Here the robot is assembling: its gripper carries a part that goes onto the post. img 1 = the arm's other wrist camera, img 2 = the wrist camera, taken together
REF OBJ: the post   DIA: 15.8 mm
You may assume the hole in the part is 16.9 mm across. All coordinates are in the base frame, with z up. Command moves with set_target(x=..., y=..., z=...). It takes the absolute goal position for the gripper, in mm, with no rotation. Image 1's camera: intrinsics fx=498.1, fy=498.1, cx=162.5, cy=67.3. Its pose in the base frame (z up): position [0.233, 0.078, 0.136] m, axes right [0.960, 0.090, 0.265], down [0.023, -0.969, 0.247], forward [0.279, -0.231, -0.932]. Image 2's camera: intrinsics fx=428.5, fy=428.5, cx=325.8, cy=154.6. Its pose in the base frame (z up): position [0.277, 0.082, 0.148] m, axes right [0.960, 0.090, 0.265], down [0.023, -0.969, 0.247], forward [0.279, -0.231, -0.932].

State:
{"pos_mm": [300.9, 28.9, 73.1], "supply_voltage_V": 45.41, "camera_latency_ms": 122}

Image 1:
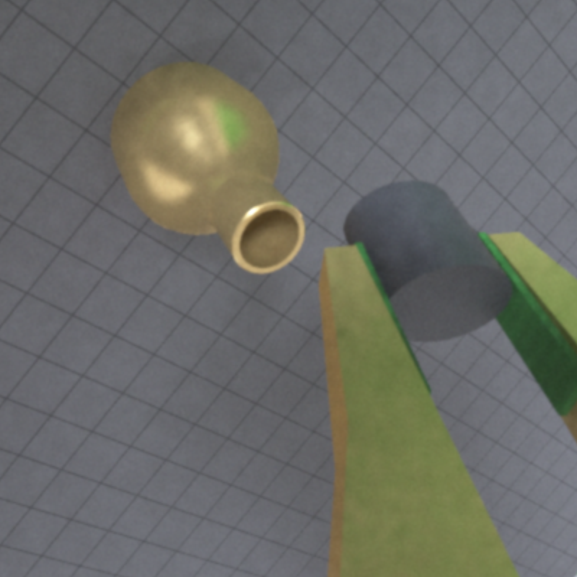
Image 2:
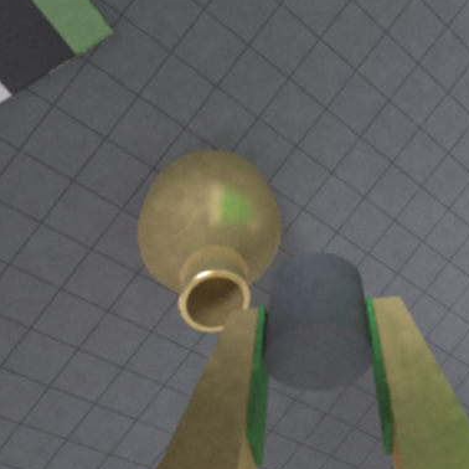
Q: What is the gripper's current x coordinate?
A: 300.9
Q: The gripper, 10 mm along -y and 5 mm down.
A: set_target(x=300.9, y=18.9, z=68.1)
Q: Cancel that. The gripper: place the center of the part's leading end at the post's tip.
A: set_target(x=279.9, y=21.0, z=64.8)
